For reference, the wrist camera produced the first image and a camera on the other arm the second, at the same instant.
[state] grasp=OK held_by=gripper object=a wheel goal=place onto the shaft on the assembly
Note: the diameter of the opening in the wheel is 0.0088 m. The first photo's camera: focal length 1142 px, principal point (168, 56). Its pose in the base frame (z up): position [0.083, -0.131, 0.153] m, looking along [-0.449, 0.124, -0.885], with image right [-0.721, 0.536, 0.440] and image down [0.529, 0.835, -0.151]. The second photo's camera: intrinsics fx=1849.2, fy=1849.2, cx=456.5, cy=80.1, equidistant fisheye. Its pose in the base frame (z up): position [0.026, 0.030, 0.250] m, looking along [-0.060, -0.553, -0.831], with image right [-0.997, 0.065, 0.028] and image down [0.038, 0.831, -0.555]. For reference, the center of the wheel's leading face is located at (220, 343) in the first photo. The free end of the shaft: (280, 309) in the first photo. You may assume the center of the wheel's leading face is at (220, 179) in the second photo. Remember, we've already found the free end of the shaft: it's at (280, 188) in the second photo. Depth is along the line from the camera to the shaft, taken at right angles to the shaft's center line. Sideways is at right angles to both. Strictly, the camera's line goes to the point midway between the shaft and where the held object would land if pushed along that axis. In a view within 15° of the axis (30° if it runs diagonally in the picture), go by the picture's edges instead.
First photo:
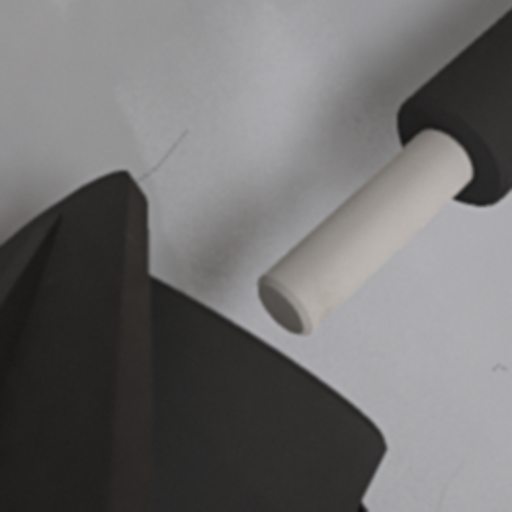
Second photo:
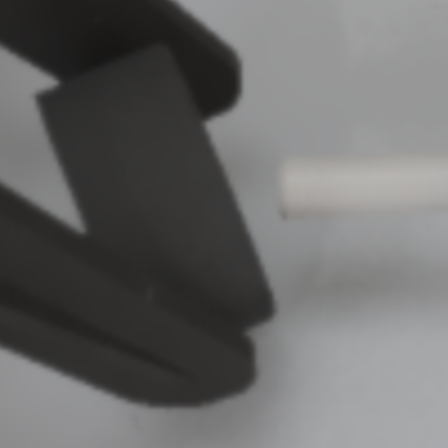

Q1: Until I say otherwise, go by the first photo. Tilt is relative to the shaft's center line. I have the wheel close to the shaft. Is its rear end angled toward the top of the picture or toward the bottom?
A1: Bottom
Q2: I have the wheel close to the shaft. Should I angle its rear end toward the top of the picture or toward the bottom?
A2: Top
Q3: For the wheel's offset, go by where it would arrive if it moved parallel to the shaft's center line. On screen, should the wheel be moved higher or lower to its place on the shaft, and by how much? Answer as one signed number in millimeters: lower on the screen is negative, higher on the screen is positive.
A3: -2 mm
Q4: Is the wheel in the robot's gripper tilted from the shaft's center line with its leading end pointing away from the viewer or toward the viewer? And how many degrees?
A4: 13° toward
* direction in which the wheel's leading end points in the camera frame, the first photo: [0.52, -0.80, 0.30]
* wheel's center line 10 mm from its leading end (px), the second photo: (147, 209)
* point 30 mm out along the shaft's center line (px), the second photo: (45, 197)
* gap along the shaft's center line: 8 mm
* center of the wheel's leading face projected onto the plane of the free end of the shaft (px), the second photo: (279, 177)
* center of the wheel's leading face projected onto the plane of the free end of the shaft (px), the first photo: (271, 296)
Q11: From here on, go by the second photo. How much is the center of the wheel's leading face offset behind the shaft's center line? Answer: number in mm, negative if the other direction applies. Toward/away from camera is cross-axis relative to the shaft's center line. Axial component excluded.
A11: 1
